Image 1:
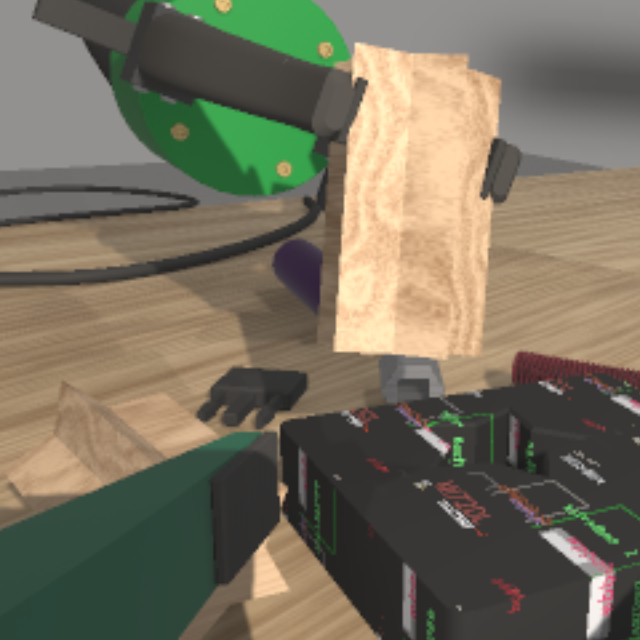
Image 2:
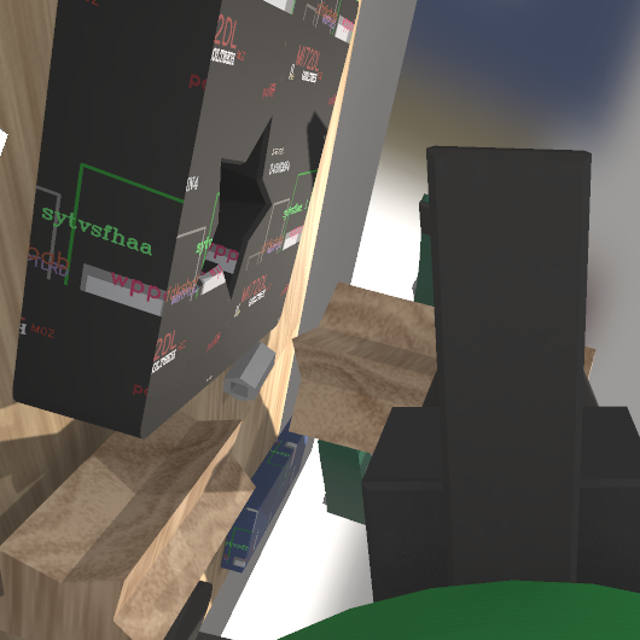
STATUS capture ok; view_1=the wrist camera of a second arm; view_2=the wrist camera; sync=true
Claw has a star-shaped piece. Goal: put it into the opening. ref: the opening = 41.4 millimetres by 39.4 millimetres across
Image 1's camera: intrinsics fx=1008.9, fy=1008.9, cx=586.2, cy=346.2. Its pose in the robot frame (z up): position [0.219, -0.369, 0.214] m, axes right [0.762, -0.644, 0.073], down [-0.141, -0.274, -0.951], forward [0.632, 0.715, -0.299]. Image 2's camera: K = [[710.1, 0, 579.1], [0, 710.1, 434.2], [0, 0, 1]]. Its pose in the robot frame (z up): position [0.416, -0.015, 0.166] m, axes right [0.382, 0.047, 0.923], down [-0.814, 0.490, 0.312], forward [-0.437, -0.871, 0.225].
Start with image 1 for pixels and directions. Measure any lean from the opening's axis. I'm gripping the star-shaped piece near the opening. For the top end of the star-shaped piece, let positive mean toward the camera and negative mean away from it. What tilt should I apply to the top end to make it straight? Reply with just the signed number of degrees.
15

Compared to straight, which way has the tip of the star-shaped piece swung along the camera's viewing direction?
Toward the camera

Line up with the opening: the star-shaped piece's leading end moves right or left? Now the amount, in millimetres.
Right, 24.6 mm

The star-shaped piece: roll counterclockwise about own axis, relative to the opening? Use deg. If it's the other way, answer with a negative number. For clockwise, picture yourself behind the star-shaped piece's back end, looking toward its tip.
7

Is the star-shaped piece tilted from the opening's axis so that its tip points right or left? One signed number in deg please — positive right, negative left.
-2

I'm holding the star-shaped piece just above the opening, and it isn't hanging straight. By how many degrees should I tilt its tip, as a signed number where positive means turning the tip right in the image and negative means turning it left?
2°

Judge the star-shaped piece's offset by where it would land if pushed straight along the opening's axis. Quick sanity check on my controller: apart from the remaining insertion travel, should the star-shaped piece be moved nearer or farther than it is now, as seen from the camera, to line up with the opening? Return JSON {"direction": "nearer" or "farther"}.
{"direction": "farther"}

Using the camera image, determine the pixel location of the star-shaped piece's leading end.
(397, 351)

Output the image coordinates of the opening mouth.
(499, 440)

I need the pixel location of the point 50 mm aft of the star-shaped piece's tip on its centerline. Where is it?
(412, 129)

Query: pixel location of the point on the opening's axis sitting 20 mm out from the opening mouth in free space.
(503, 363)

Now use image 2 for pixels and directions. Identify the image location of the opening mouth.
(240, 215)

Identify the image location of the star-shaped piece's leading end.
(322, 361)

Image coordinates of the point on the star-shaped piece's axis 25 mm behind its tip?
(420, 387)

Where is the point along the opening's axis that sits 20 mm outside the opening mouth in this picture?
(328, 248)

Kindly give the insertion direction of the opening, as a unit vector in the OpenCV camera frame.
[-0.92, -0.31, -0.23]

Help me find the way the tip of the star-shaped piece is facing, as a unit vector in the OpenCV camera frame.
[-0.97, -0.26, 0.02]

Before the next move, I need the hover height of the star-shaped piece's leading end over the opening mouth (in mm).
25.8 mm

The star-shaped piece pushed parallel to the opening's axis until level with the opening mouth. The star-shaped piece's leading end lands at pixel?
(213, 325)

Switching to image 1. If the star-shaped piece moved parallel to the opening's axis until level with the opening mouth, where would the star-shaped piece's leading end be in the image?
(395, 455)

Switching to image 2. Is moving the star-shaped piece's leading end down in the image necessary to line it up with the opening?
No

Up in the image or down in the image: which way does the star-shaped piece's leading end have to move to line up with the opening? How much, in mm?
Up, 26.0 mm

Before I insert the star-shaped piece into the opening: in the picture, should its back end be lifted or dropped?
Dropped

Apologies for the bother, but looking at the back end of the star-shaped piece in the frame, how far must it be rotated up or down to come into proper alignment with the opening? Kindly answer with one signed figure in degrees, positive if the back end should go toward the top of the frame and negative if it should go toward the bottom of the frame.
-5°
